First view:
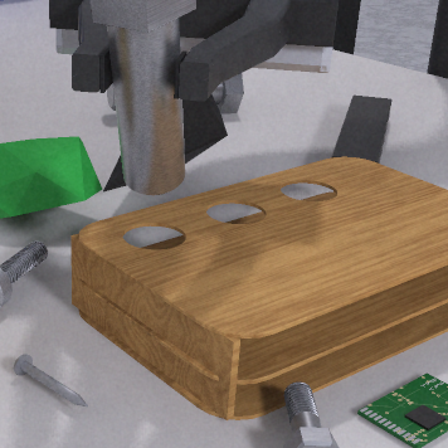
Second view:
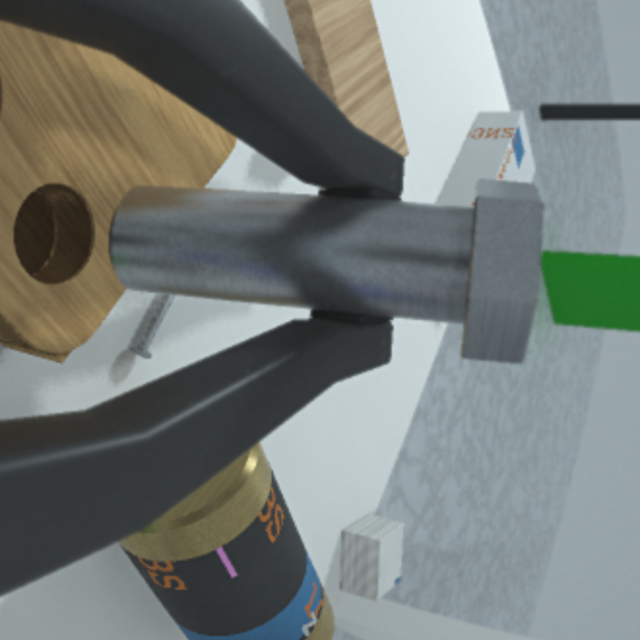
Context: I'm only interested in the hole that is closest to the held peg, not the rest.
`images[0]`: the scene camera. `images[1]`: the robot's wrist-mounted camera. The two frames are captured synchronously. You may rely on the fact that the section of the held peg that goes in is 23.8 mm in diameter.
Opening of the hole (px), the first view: (154, 235)
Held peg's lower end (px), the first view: (154, 177)
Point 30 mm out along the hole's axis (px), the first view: (156, 165)
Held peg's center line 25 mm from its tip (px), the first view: (150, 125)
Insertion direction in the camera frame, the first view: [-0.02, 0.87, 0.49]
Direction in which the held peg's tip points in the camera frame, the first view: [0.08, 0.65, 0.76]
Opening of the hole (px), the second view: (55, 233)
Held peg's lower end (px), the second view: (130, 237)
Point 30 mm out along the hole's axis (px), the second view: (130, 236)
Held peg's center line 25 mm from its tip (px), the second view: (231, 245)
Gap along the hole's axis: 26.1 mm
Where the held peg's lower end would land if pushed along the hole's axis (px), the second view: (66, 235)
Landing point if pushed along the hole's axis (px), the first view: (152, 239)
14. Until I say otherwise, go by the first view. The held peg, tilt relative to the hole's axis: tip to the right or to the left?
Right
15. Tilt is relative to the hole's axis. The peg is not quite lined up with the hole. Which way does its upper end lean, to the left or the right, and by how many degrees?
To the left, 5°
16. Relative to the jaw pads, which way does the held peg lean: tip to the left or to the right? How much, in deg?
1 degree right
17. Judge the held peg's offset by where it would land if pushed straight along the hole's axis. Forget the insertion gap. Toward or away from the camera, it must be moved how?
Away from the camera
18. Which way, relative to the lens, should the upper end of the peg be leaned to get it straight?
Away from the lens
